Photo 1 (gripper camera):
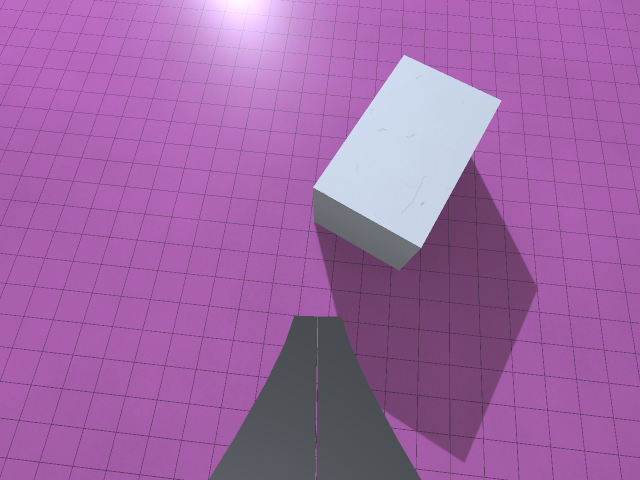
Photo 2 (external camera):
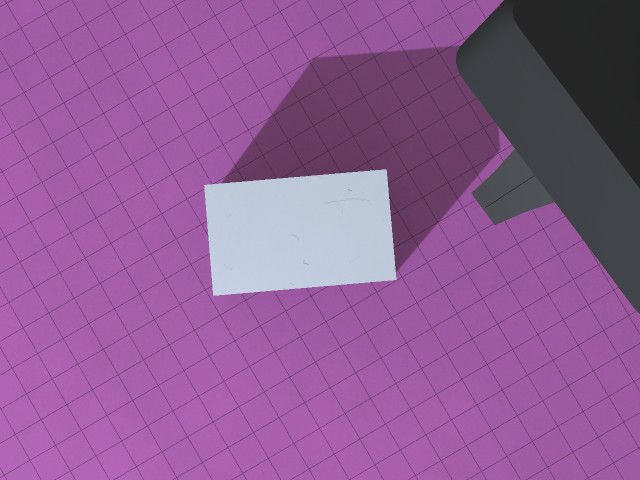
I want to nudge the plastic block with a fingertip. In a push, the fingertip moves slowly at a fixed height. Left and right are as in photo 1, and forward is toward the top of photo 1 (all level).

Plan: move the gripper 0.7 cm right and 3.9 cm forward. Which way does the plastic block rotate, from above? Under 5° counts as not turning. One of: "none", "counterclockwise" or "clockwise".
clockwise
